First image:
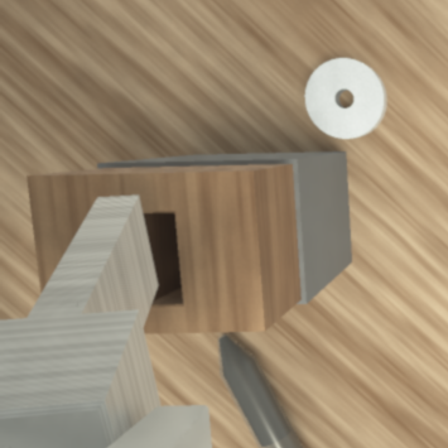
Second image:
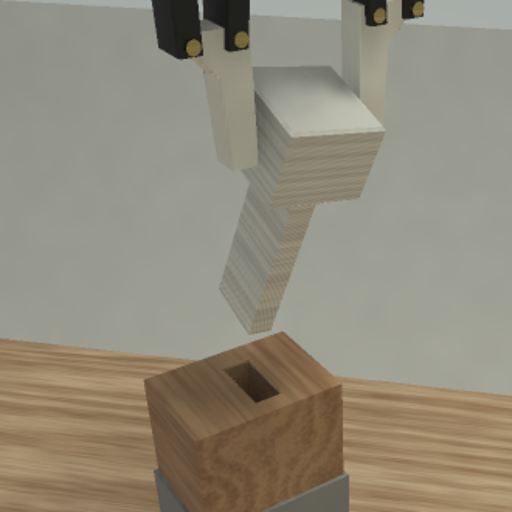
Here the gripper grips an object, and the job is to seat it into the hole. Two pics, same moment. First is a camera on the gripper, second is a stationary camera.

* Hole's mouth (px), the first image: [159, 259]
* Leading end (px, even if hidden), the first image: [129, 241]
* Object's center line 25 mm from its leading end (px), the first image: [107, 289]
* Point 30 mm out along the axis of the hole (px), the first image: [113, 277]
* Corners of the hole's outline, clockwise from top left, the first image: [136, 213], [174, 212], [182, 304], [145, 305]
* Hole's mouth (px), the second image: [251, 380]
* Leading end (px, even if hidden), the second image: [244, 310]
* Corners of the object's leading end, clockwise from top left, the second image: [220, 291], [239, 287], [267, 330], [249, 334]
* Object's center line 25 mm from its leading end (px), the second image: [259, 263]
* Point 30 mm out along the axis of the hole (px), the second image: [246, 316]
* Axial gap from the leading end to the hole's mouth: 26.8 mm
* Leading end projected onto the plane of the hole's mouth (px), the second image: [248, 367]
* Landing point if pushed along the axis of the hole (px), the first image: [168, 229]
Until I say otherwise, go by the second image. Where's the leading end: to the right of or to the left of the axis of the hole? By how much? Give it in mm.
0.6 mm left
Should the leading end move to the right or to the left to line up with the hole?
Right
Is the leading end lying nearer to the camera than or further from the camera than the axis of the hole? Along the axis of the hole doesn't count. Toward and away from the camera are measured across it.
Further
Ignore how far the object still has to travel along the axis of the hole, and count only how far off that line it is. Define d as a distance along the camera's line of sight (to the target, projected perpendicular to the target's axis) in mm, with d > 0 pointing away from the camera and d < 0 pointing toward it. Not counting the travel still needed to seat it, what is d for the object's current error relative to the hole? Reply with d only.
9.2
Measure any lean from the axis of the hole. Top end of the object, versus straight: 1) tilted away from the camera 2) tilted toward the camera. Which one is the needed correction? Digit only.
1
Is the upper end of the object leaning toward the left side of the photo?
No
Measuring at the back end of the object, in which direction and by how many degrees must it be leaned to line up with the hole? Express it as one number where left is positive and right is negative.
+16°
